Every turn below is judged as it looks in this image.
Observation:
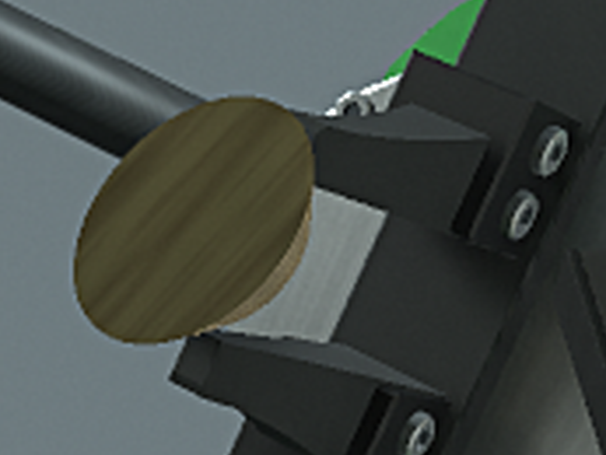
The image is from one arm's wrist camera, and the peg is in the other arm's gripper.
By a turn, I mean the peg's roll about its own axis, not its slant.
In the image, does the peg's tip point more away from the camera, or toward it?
toward

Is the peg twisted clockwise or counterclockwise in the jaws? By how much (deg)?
clockwise, 18°
